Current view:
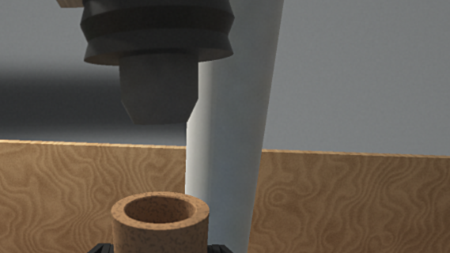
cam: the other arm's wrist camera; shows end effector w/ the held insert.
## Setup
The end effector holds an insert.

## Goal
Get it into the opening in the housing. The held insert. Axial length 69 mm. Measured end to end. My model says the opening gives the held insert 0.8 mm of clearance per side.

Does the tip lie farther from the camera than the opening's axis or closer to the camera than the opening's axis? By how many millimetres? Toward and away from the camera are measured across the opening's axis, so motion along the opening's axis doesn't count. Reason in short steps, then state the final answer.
Tip at (160, 122), opening at (160, 208)
Gap along the axis ≈ 21.0 mm
Pushed straight in, it lands at (161, 214)
Its miss has a component of 6.3 px closer to the camera
Scale that way ≈ 1.64 px/mm
Offset = 6.3 / 1.64 = 3.8 mm
Final answer: Closer, 3.8 mm
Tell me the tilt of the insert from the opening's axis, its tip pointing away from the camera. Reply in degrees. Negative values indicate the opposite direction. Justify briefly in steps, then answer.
If it were straight, the insert would be seen about 82° from end-on
It's seen about 86° from end-on
Its tail end leans 86 - 82 = 4° farther from the camera, so its tip points closer to the camera
Final answer: -4
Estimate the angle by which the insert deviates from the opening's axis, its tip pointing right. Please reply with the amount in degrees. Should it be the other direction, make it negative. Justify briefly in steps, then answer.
Tip at (160, 122)
20 mm back along its center line: (156, 13)
If it were straight, that would be at (159, 11)
The difference has a component of 3.2 px left
At about 5.34 px/mm, that's 3.2 / 5.34 = 0.6 mm
Its tail end leans asin(0.6 / 20) = 2° that way, so its tip points right
Final answer: 2
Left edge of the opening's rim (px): (124, 208)
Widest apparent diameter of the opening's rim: 71 px
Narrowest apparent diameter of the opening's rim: 27 px
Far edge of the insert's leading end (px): (160, 120)
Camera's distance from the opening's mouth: 8.3 cm
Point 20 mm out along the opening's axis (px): (159, 124)
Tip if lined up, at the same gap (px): (159, 119)
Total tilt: 5°
